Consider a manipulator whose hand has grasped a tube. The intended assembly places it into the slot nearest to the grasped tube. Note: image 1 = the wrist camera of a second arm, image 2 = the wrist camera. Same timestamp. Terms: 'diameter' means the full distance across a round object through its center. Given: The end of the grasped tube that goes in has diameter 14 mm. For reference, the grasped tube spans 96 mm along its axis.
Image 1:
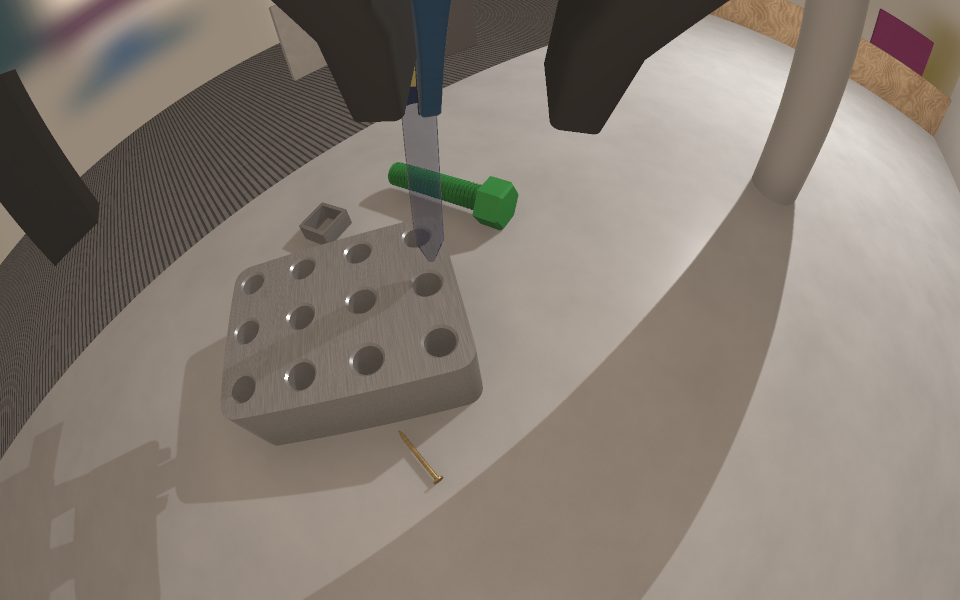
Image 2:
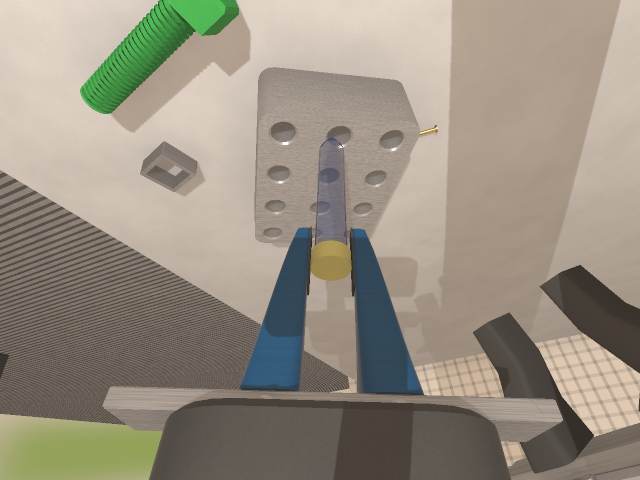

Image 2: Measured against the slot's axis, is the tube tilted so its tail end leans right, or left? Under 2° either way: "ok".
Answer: left
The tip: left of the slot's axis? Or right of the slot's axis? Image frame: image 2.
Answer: left
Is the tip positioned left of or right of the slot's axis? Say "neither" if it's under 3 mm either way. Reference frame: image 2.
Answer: left
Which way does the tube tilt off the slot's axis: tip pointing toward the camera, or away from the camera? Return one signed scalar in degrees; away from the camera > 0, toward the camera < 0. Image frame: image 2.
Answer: 10
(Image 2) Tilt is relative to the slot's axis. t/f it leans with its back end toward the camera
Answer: true
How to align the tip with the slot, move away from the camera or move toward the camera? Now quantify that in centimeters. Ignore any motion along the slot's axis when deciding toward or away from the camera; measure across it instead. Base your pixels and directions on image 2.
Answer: away, 0.73 cm
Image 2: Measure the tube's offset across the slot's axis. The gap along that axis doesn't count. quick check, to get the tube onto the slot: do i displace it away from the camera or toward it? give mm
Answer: away from the camera, 7.3 mm
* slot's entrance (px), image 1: [426, 282]
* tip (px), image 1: [431, 259]
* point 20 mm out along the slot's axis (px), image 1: [418, 256]
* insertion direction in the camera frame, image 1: [0.08, 0.58, 0.81]
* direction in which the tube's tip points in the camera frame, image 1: [0.00, 0.72, 0.70]
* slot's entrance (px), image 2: [339, 137]
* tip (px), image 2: [331, 138]
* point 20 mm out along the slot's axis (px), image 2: [344, 160]
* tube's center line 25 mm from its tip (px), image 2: [331, 164]
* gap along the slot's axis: 0.81 cm
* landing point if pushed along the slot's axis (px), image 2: [330, 129]
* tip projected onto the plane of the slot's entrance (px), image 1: [434, 270]
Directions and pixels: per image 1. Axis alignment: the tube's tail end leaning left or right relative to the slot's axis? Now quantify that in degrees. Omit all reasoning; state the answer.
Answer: right, 7°
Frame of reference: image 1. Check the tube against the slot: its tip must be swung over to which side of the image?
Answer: Right
